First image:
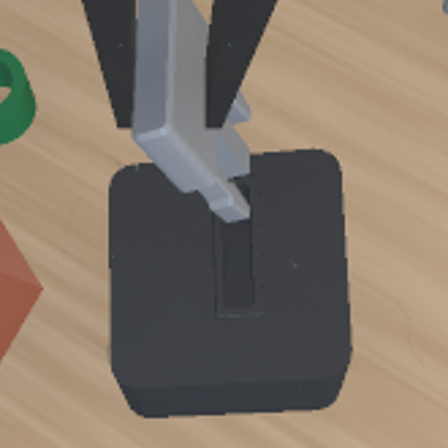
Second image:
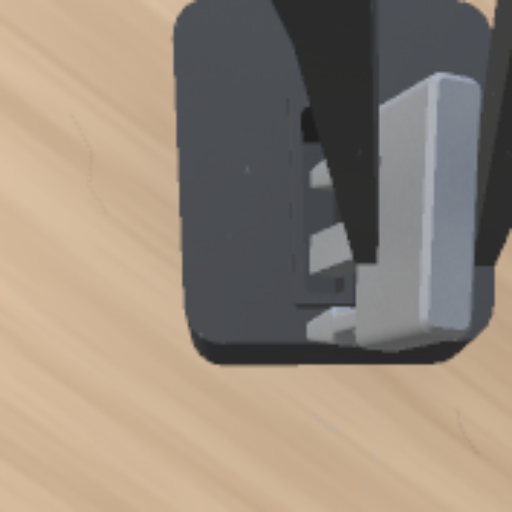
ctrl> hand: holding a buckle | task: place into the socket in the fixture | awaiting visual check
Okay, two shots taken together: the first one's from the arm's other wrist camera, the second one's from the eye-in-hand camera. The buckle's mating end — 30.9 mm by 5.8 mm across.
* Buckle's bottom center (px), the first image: (238, 165)
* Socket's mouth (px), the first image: (236, 245)
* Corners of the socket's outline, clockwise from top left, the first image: (219, 185), (249, 182), (254, 306), (224, 308)
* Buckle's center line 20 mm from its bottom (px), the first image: (202, 119)
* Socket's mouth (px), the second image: (323, 201)
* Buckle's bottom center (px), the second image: (324, 257)
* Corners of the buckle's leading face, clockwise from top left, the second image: (310, 168), (341, 173), (336, 343), (306, 340)
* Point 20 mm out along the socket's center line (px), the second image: (330, 168)
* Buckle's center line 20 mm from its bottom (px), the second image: (377, 236)
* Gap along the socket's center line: 15 mm
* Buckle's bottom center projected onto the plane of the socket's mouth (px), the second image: (319, 275)
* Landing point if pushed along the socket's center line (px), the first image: (239, 195)
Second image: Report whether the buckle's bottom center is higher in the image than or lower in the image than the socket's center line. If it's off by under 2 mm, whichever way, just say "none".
Lower
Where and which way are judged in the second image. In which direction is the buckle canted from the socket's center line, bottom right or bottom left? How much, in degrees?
21° left
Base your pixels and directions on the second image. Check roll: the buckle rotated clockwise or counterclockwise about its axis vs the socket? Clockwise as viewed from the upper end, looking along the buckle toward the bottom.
Clockwise
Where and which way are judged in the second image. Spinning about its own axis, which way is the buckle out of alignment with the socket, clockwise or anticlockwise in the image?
It's out clockwise.
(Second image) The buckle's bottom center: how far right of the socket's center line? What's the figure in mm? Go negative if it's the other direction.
-1
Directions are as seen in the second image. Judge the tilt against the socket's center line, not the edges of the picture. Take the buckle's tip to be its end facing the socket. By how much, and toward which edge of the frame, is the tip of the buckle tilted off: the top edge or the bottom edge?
2° toward the top edge
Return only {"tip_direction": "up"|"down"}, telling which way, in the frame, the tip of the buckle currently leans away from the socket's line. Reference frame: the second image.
{"tip_direction": "up"}
